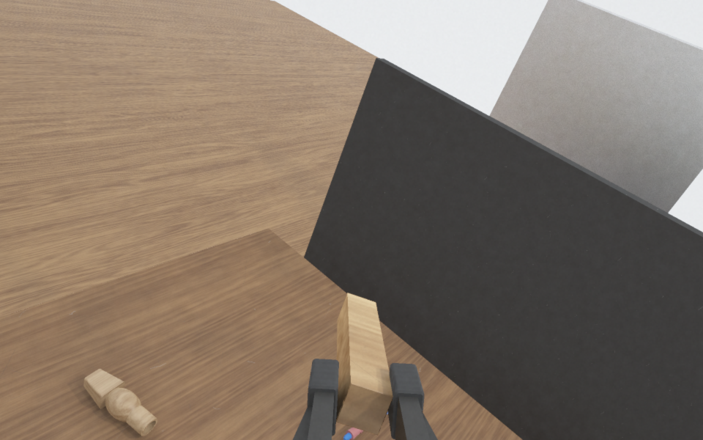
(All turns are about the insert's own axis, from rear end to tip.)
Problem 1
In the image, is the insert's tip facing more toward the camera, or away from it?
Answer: away

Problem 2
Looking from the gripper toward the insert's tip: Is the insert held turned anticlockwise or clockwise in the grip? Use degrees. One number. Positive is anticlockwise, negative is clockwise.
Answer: -16

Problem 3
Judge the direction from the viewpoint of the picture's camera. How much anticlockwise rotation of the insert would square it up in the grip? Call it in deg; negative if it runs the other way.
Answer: +16
